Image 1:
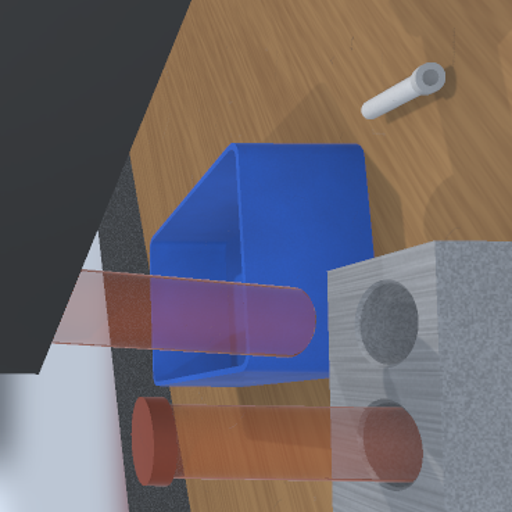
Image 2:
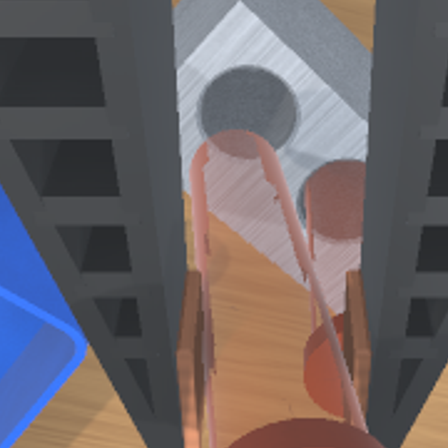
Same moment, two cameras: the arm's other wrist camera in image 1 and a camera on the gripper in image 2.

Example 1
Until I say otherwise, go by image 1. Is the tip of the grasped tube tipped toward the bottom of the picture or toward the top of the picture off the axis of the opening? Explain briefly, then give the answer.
Tip at (292, 322)
50 mm back along its center line: (101, 308)
If it were straight, that would be at (90, 320)
The difference has a component of 11.1 px toward the top of the picture
At about 4.14 px/mm, that's 11.1 / 4.14 = 2.7 mm
Its back end leans asin(2.7 / 50) = 3° that way, so its tip points toward the bottom of the picture
So: down
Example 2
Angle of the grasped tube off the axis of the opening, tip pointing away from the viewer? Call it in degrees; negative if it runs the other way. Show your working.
If it were straight, the grasped tube would be seen about 62° from end-on
It's seen about 51° from end-on
Its back end leans 62 - 51 = 11° toward the viewer, so its tip points away from the viewer
So: 11
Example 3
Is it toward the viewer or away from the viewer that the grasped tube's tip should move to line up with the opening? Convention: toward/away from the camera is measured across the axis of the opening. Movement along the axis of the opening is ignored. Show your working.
Image 1: tip at (292, 322), opening at (383, 323)
Image 2: tip at (235, 174), opening at (248, 116)
Let g be the gap along the axis, d the offset away from image 1's camera, and s the offset downward in image 1
s ≈ 0.0 mm
In image 1 it looks 18.5 mm out along the axis: 0.81 g + 0.58 d = 18.5
In image 2 it looks -2.0 mm across the axis (right is positive): -0.7 d + 0.71 s = -2.0
Solving: g = 20.8 mm, d = 2.9 mm
So: toward
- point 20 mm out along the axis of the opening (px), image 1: (301, 322)
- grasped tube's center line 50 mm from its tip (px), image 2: (257, 287)
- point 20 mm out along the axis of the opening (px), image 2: (246, 163)
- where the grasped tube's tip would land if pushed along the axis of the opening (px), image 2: (238, 125)
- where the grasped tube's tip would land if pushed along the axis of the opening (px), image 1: (375, 323)
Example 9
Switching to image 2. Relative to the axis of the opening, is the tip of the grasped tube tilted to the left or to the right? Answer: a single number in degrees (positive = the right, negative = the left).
-5
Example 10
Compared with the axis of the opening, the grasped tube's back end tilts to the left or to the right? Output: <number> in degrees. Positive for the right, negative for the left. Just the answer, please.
5
